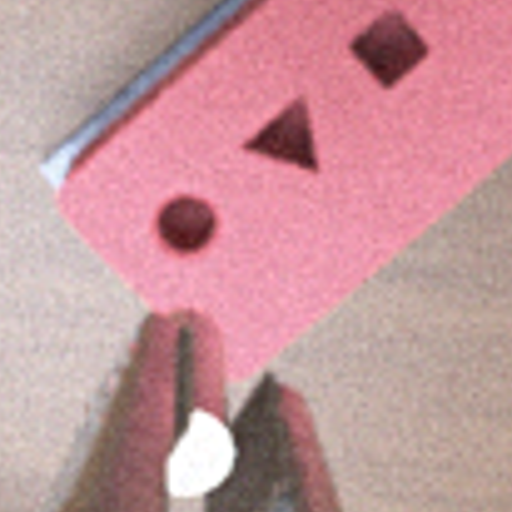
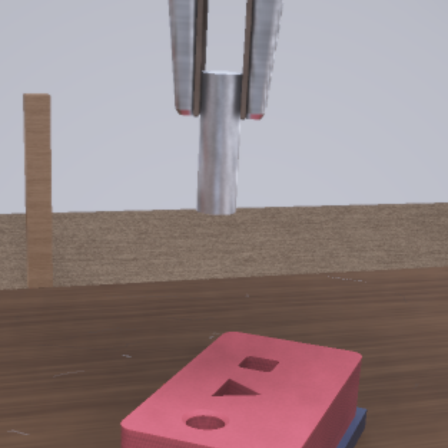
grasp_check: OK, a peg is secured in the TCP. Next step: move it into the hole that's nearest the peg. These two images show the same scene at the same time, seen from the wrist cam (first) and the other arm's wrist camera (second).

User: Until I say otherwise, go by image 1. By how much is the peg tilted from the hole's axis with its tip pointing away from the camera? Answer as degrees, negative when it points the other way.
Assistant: 0.0
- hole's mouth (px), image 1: (186, 225)
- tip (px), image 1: (187, 342)
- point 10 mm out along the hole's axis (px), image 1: (186, 243)
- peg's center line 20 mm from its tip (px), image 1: (186, 407)
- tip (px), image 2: (216, 210)
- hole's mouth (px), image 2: (205, 419)
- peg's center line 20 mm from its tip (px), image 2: (220, 125)
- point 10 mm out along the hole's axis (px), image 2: (207, 383)
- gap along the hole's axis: 54.3 mm
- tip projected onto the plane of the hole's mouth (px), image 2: (205, 418)
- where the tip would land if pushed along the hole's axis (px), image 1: (189, 221)
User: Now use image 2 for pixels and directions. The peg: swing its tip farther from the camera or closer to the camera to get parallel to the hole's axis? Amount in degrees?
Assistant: 0.0°
